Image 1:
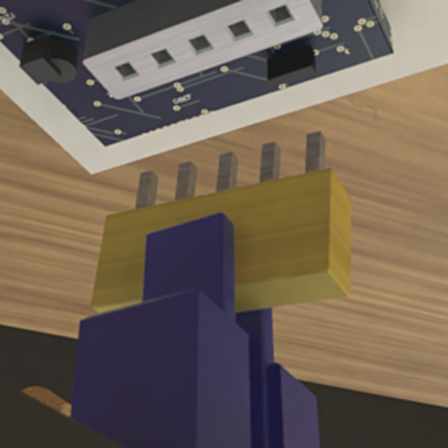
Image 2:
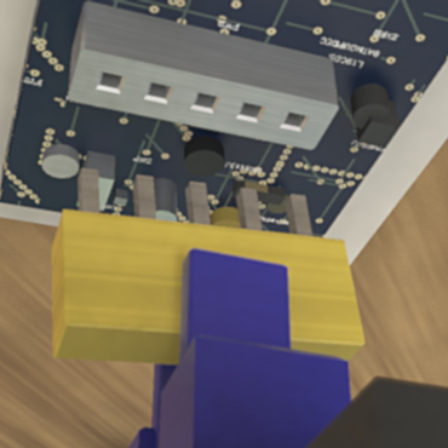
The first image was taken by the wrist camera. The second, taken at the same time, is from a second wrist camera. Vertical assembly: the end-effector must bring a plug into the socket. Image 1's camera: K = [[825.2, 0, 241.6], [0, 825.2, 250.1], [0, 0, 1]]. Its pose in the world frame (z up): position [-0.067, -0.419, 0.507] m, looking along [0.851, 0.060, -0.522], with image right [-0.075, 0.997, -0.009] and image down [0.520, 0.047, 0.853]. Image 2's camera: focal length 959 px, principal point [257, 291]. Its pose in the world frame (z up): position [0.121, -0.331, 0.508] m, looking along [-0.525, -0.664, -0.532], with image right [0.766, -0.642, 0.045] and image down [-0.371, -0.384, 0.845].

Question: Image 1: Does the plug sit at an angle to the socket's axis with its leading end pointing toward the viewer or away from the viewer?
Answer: Toward
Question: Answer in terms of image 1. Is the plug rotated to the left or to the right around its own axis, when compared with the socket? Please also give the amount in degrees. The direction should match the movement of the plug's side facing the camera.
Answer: 0°
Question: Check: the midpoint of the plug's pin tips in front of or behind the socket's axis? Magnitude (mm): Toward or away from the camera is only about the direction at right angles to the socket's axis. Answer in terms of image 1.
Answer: 3.1 mm behind
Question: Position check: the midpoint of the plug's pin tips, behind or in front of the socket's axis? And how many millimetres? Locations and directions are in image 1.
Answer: 3.1 mm behind
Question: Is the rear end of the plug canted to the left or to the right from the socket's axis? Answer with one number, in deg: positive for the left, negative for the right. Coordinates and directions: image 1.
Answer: +3
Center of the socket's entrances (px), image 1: [199, 45]
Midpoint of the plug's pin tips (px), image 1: [229, 156]
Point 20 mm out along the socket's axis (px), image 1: [195, 130]
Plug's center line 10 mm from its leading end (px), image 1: [224, 206]
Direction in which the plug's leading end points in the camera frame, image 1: [0.07, -0.87, 0.48]
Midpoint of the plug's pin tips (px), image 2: [195, 187]
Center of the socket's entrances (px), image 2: [205, 102]
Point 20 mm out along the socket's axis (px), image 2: [207, 198]
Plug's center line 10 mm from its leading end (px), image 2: [201, 242]
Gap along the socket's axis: 22.9 mm
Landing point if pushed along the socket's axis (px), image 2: [194, 75]
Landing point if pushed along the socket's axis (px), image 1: [231, 58]
